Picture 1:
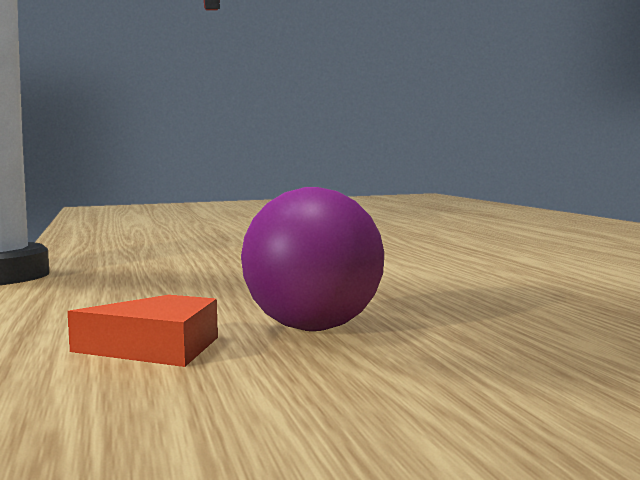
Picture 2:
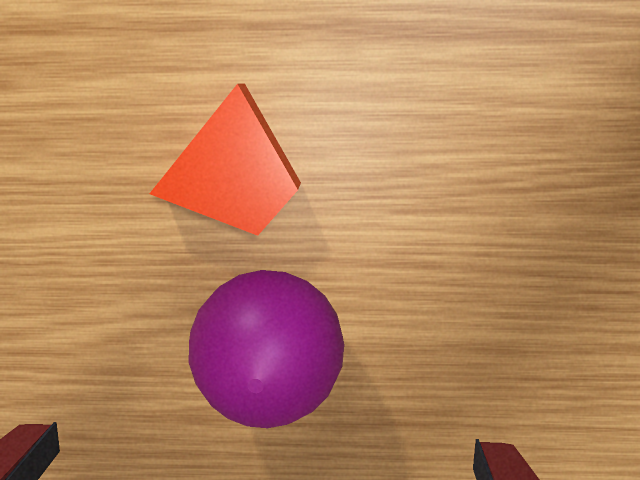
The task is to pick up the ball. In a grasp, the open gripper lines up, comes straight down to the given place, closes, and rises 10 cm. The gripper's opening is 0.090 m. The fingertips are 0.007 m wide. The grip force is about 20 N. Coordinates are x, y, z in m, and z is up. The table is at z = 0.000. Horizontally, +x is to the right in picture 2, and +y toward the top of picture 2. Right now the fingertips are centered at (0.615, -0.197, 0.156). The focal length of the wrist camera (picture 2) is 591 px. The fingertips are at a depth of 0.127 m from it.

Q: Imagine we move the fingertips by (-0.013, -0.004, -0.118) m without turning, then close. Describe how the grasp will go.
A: A finger catches its edge, and pushes it aside.

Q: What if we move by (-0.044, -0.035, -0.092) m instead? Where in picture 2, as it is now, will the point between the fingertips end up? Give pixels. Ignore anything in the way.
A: (185, 377)

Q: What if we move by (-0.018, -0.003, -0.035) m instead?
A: (217, 375)
